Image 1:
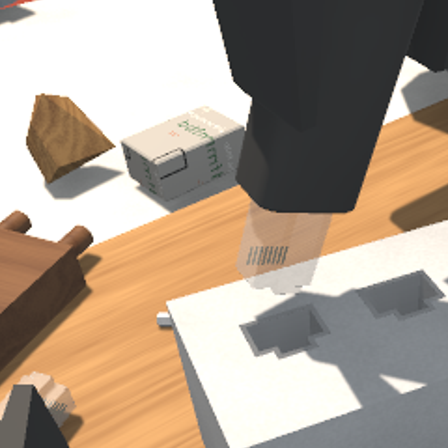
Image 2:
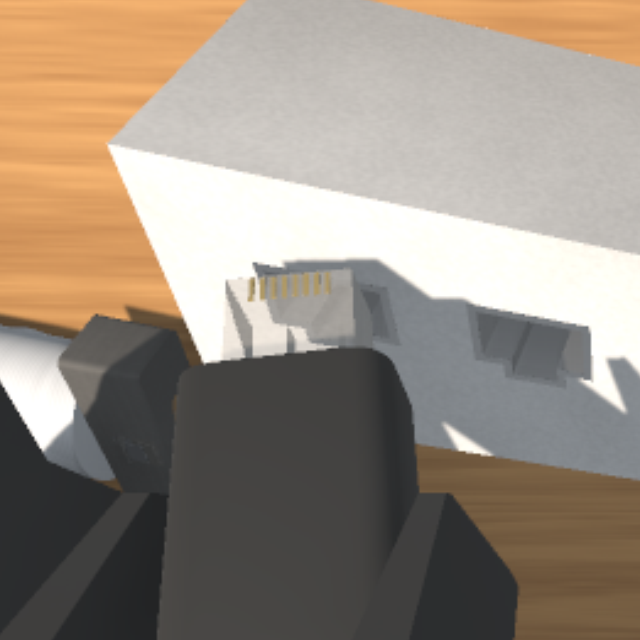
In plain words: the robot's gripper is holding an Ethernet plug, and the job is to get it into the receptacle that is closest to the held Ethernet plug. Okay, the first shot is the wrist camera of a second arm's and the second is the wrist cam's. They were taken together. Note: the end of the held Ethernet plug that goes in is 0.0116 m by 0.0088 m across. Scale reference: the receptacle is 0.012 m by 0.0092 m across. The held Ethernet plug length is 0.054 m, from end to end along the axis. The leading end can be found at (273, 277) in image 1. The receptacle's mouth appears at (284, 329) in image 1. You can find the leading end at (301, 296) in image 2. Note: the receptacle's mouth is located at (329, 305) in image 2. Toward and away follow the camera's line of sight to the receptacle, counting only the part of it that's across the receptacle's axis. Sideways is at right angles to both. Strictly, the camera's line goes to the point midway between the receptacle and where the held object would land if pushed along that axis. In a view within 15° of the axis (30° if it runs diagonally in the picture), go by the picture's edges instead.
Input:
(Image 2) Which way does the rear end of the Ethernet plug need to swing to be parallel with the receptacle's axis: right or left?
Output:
left
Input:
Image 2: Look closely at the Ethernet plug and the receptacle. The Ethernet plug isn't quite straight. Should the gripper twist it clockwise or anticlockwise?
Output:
clockwise
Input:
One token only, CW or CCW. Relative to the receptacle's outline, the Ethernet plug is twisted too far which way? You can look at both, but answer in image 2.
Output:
CCW
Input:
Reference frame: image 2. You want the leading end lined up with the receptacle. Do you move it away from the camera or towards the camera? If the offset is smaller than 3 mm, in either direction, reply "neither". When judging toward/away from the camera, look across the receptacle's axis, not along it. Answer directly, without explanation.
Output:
away
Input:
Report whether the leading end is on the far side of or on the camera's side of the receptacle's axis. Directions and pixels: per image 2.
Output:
camera's side
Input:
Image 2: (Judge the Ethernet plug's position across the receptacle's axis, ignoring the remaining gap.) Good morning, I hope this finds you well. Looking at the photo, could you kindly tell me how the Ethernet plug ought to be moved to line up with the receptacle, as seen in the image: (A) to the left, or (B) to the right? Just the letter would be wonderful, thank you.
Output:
B
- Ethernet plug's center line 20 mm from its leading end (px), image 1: (303, 166)
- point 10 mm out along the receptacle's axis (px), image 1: (279, 282)
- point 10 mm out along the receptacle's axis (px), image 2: (294, 362)
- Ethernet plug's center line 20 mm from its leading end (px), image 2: (302, 429)
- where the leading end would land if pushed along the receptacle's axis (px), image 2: (324, 261)
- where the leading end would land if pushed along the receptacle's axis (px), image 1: (276, 305)
